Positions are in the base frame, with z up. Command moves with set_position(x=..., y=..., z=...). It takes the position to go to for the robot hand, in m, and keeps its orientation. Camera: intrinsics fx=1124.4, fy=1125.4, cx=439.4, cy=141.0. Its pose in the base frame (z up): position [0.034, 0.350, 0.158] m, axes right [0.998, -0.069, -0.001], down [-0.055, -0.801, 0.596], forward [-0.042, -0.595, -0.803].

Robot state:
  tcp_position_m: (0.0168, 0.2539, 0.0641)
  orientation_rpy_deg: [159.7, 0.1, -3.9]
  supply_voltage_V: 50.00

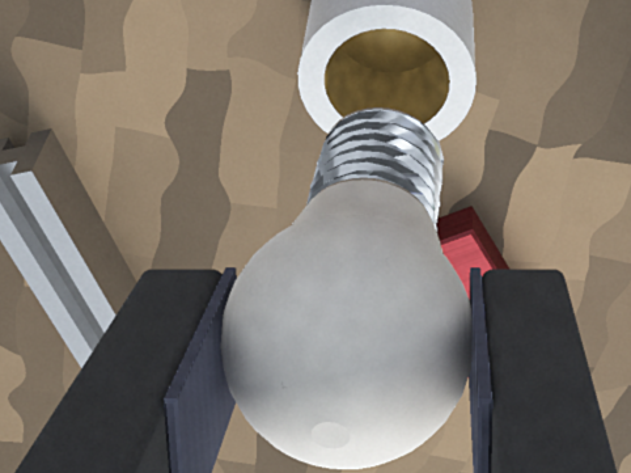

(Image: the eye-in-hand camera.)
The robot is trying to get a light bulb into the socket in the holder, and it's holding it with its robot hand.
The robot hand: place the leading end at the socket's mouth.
set_position(x=0.0169, y=0.2555, z=0.0484)
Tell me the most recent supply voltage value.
50.00 V
